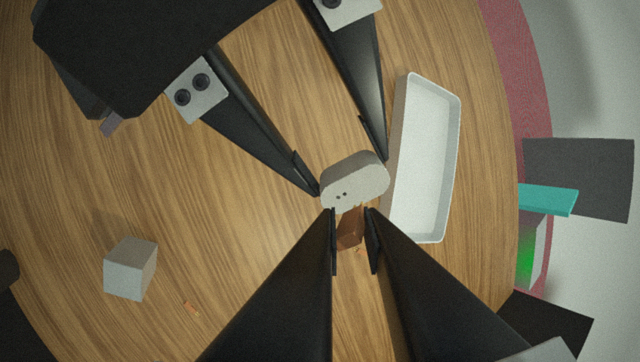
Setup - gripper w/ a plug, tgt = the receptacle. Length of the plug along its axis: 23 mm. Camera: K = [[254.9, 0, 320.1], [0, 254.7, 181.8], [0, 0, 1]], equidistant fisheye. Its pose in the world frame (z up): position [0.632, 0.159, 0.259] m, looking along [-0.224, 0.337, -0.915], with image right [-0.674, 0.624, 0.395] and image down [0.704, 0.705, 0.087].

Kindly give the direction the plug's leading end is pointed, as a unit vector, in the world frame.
[-0.60, 0.25, -0.76]
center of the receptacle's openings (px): [341, 195]
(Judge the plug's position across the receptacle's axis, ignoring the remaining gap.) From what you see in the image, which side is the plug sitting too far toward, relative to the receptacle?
The right
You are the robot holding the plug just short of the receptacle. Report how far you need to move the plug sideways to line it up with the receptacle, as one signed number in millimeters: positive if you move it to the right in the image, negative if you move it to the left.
-5 mm
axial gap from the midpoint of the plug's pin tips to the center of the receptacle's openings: 11 mm
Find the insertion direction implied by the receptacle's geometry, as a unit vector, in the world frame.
[-0.49, 0.00, -0.87]
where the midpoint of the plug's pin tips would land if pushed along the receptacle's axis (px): [354, 189]
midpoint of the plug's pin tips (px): [358, 204]
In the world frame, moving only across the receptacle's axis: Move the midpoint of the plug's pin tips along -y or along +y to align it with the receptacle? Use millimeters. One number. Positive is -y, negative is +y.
1
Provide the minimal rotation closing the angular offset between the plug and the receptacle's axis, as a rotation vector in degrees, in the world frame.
[-13, -8, 7]
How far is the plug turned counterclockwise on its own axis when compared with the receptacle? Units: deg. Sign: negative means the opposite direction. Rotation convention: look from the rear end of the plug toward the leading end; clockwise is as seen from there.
3
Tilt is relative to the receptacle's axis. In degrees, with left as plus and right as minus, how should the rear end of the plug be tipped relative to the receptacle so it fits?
-14°
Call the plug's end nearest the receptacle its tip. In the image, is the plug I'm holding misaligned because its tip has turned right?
Yes
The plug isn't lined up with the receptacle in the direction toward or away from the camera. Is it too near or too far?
Too near
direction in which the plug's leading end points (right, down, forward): [0.26, -0.31, 0.92]
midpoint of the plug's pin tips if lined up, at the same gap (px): [344, 211]
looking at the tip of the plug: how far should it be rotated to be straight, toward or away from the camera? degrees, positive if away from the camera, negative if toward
-10°
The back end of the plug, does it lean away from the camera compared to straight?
No
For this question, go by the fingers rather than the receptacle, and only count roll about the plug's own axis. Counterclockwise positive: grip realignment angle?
-31°
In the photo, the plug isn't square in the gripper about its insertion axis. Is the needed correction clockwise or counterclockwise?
Clockwise
